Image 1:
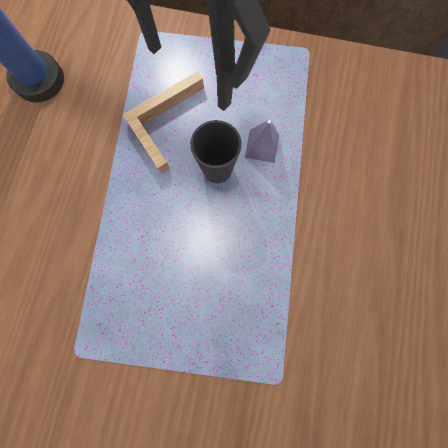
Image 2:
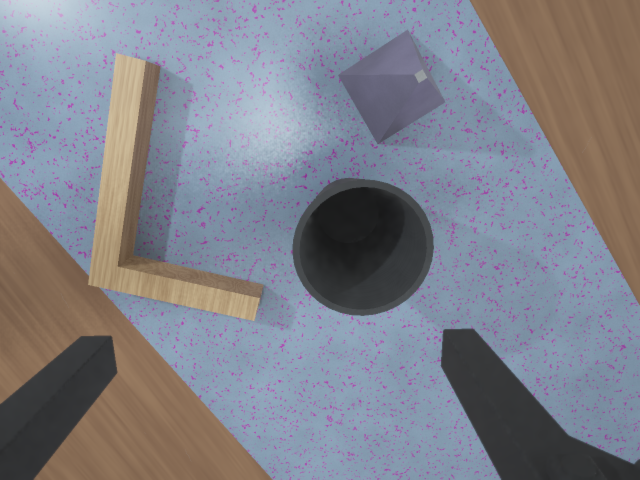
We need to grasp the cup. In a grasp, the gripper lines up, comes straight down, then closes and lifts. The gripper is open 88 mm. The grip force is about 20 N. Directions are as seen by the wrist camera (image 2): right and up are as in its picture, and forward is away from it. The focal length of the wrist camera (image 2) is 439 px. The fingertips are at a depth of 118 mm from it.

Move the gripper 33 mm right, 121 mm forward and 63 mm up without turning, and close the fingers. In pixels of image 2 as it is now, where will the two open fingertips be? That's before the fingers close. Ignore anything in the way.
[279, 180] and [441, 178]

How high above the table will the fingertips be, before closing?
64 mm

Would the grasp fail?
Yes
